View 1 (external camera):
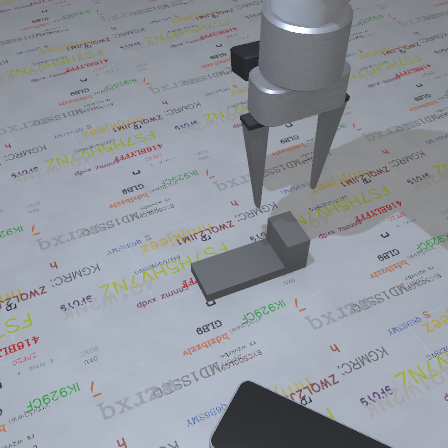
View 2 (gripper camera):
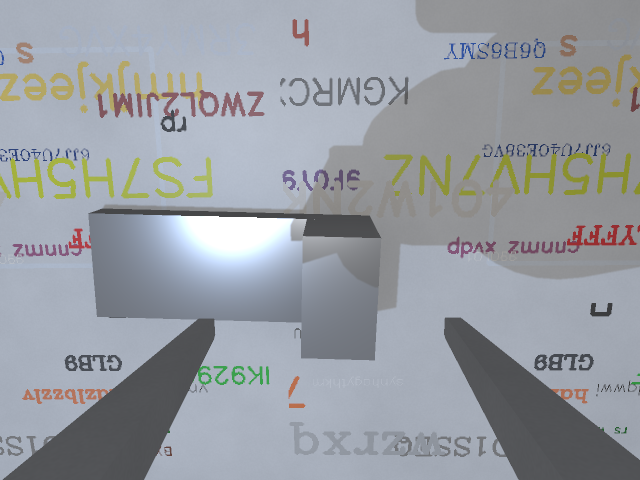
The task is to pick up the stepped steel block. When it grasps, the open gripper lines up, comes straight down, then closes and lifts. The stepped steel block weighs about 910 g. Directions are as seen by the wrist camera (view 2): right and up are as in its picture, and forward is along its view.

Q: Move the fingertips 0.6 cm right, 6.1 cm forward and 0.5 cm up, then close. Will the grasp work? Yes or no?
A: Yes
